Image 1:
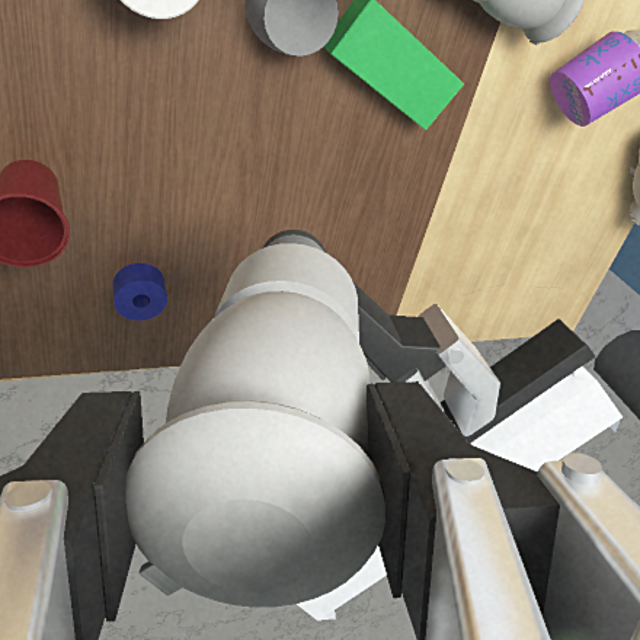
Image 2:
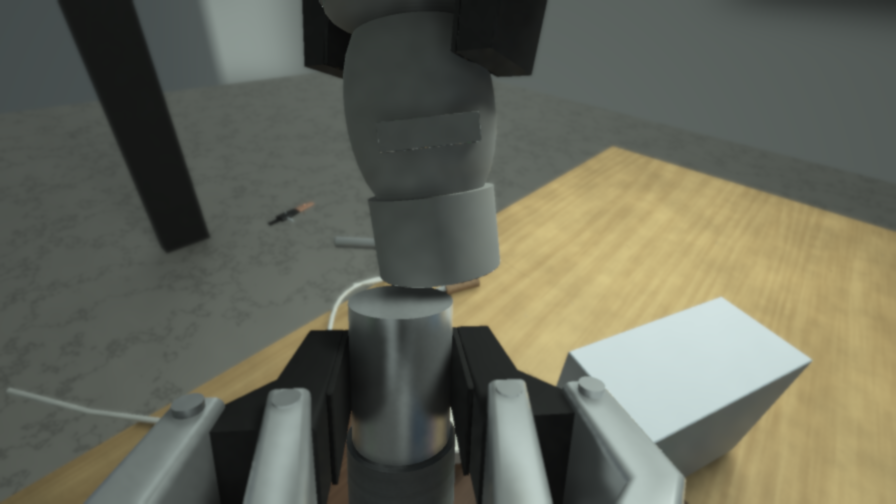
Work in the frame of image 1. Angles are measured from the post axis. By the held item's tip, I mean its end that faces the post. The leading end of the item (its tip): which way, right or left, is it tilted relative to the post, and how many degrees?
Right, 6°

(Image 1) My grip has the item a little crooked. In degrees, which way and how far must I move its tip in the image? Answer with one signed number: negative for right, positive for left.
6°

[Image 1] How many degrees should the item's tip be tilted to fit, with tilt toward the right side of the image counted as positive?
-6°

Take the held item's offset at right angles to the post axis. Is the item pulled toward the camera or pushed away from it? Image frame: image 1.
pulled

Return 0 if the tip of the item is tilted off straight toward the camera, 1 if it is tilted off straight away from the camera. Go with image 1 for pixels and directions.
0

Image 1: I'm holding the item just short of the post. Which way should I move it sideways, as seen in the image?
Right.

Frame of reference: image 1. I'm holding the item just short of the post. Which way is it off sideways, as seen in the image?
Left.

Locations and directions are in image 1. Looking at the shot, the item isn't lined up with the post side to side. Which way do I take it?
Right
